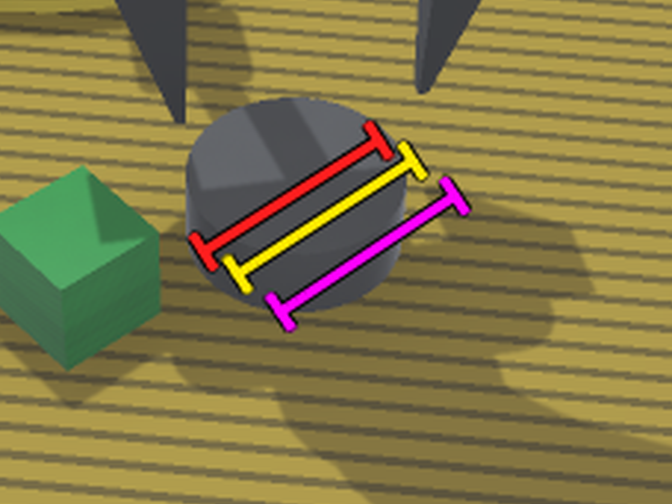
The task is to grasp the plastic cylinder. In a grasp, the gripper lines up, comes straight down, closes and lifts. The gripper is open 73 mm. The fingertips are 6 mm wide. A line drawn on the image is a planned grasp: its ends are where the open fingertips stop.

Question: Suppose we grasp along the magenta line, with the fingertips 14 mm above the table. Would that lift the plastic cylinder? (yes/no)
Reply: no
